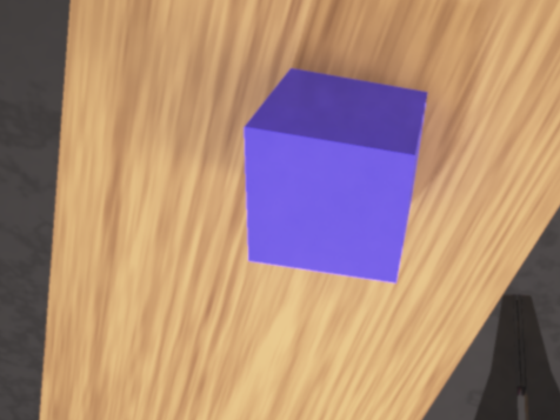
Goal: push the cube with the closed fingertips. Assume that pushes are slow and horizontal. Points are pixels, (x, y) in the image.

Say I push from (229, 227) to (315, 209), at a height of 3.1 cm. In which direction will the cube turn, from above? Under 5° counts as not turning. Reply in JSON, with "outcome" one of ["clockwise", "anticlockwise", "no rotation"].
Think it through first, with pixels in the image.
In the image, it goes mostly right.
The center of mass is at (342, 172).
The push's line passes below the center of mass.
Pushing right, below the center of mass, turns it counterclockwise.
Answer: {"outcome": "anticlockwise"}
